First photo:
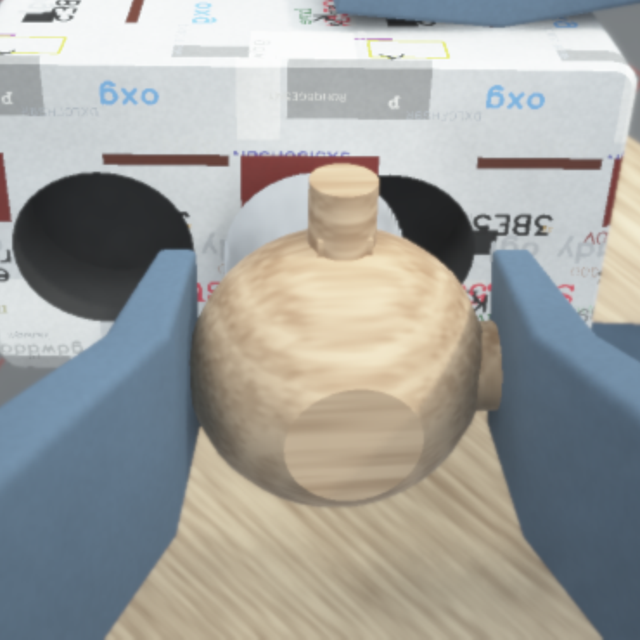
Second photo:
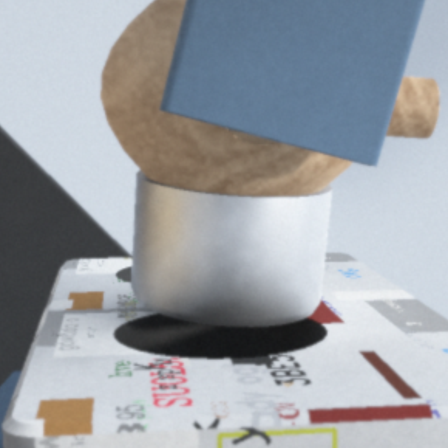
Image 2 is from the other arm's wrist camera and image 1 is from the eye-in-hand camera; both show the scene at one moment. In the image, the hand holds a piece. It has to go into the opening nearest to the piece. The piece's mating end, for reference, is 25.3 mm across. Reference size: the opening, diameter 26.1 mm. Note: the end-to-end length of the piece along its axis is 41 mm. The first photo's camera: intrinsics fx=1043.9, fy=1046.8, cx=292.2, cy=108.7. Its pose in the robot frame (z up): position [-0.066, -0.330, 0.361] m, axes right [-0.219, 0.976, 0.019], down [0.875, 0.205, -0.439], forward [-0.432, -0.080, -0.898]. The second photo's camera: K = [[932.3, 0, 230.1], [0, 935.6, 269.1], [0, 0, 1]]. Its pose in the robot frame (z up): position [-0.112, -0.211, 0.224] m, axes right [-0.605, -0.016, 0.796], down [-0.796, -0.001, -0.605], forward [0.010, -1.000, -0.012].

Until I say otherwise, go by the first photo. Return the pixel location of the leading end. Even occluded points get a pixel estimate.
[312, 248]
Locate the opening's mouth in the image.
[384, 252]
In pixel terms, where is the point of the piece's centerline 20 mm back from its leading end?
[330, 332]
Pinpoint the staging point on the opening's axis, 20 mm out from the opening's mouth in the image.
[398, 344]
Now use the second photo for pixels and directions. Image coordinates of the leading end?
[225, 298]
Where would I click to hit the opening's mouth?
[220, 330]
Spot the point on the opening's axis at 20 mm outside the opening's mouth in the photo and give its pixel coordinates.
[219, 166]
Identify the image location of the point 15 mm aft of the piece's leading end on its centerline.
[233, 186]
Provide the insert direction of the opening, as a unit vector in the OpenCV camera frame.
[0.01, 0.98, 0.17]
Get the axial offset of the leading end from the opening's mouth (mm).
1.8
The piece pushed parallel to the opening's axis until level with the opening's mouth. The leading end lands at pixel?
[225, 311]
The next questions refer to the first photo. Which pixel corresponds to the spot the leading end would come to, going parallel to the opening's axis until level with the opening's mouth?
[311, 241]
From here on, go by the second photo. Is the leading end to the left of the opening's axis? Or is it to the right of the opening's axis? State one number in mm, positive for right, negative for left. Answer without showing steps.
0.6
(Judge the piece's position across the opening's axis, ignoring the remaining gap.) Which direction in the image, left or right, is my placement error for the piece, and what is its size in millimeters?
Right, 0.6 mm
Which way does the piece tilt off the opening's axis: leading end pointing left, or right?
left
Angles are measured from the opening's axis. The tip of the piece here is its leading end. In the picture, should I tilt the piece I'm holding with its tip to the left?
No
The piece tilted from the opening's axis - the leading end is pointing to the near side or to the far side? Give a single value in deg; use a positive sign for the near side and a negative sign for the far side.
-4
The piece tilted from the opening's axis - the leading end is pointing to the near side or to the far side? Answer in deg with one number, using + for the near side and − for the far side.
-4
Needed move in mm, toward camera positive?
10.7 mm
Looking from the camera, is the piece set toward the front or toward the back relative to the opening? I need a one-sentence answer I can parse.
It is set toward the back.
